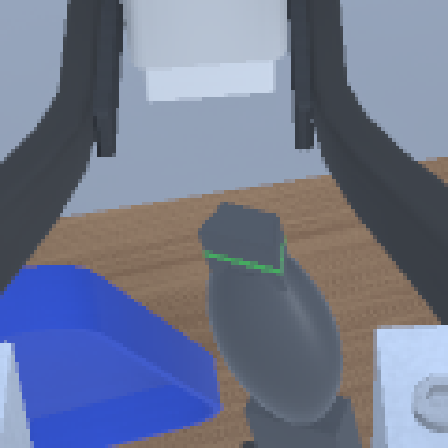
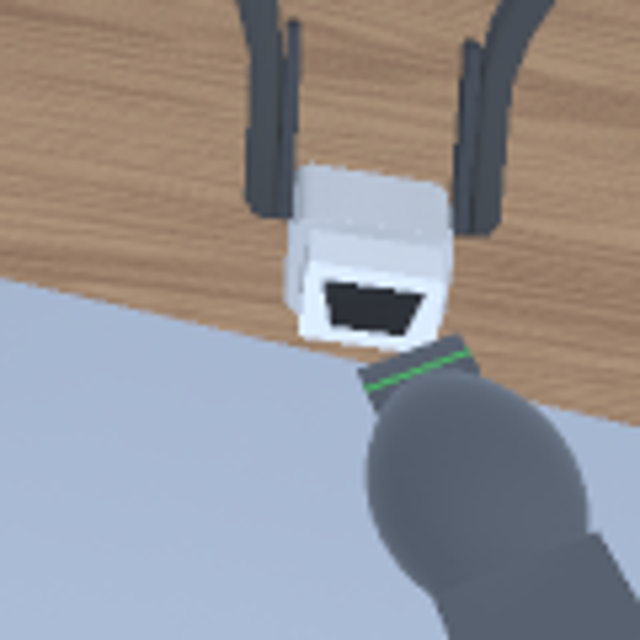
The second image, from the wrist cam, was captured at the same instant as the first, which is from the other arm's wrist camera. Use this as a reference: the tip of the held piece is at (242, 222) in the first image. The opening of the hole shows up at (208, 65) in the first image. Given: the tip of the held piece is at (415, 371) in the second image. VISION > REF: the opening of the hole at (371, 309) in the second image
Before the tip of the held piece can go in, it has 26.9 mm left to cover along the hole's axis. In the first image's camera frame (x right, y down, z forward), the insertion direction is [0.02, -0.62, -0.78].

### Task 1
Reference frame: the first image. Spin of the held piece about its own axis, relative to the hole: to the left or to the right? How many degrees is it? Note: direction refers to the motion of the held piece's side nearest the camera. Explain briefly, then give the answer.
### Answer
Across its tip, its midline runs from (207, 214) to (277, 231)
Matched to the hole, that would run from (204, 229) to (280, 216)
So it's rolled about 26° to the left
Answer: left, 26°
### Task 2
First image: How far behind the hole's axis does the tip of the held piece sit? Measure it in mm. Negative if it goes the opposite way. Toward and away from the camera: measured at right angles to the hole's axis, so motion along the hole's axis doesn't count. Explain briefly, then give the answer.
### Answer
The first image: tip at (242, 222), hole at (208, 65)
The second image: tip at (415, 371), hole at (371, 309)
Let g be the gap along the axis, d the offset away from the first image's camera, and s the offset to the right in the first image
s ≈ 3.5 mm
In the first image it looks 21.3 mm out along the axis: 0.59 g - 0.81 d + 0.01 s = 21.3
In the second image it looks 6.4 mm out along the axis: 0.45 g + 0.89 d + 0.12 s = 6.4
Solving: g = 26.7 mm, d = -6.8 mm
Answer: -6.8
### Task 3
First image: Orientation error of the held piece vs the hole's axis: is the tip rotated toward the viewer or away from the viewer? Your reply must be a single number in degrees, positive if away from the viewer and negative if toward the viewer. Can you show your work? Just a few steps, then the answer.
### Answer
Tip at (242, 222)
50 mm back along its center line: (297, 407)
If it were straight, that would be at (247, 383)
The difference has a component of 29.6 px toward the viewer
At about 5.97 px/mm, that's 29.6 / 5.97 = 5.0 mm
Its rear end leans asin(5.0 / 50) = 6° that way, so its tip points away from the viewer
Answer: +6
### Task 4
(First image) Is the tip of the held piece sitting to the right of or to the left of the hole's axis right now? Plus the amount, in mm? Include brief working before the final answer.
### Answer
Tip at (242, 222), hole at (208, 65)
Gap along the axis ≈ 26.9 mm
Pushed straight in, it lands at (238, 109)
Its miss has a component of 28.5 px to the right
Scale that way ≈ 8.22 px/mm
Offset = 28.5 / 8.22 = 3.5 mm
Answer: right, 3.5 mm
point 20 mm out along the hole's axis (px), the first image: (213, 153)
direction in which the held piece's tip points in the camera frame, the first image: [-0.14, -0.68, -0.72]
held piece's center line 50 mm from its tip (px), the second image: (529, 599)
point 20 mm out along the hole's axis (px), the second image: (374, 393)
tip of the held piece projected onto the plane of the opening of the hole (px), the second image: (407, 259)
